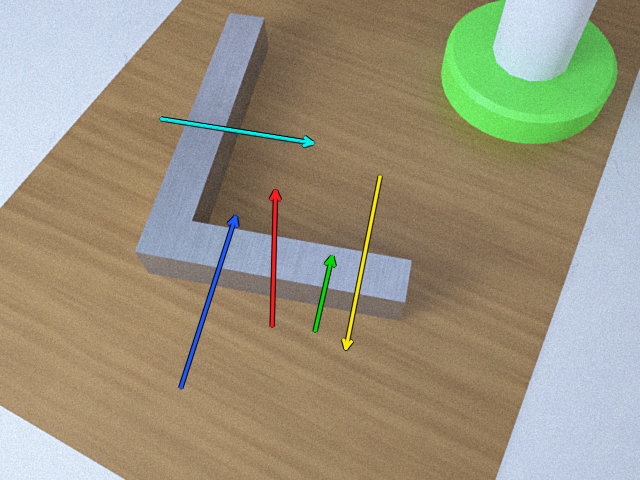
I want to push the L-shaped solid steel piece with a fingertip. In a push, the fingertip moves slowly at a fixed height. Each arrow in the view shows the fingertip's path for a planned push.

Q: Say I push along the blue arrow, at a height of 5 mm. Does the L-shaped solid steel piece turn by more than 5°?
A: No

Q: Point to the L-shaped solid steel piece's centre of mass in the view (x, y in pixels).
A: (242, 185)
